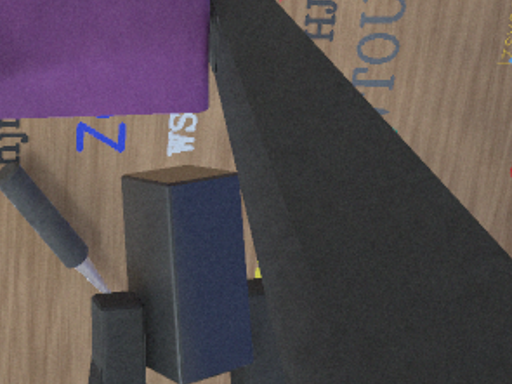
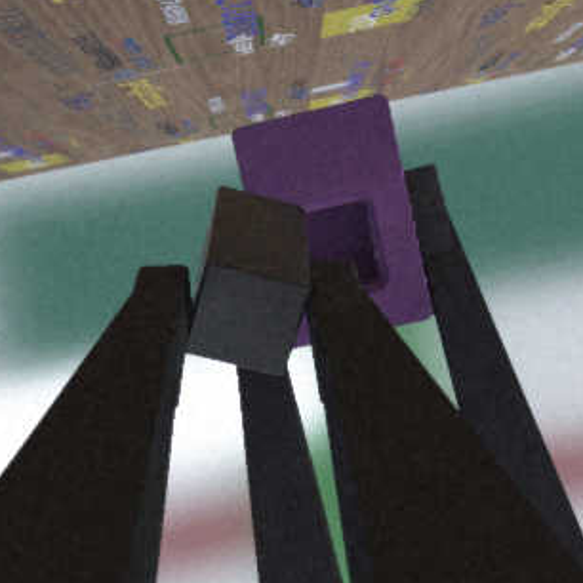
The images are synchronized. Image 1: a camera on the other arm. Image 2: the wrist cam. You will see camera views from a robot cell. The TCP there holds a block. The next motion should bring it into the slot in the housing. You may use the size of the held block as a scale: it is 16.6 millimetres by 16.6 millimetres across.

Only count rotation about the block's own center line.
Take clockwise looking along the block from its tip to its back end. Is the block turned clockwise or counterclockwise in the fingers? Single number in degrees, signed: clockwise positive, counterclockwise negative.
-16
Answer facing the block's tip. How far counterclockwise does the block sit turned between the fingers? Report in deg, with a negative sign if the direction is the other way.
16
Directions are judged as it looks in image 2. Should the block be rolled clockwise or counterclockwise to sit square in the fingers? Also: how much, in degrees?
16° counterclockwise
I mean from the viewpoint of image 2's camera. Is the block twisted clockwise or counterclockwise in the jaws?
Clockwise
